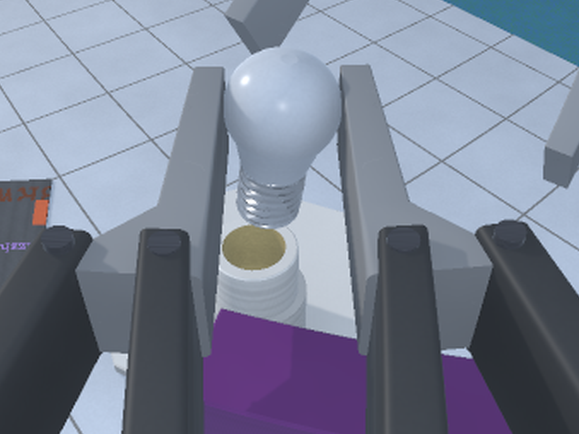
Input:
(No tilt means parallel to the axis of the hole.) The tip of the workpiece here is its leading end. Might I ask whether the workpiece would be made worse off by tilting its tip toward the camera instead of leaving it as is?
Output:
No
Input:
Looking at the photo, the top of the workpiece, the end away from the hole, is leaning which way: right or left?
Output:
right
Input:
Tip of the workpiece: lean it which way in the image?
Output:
Right
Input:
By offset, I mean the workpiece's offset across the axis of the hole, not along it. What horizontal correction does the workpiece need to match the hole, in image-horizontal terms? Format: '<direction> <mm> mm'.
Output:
left 3.4 mm
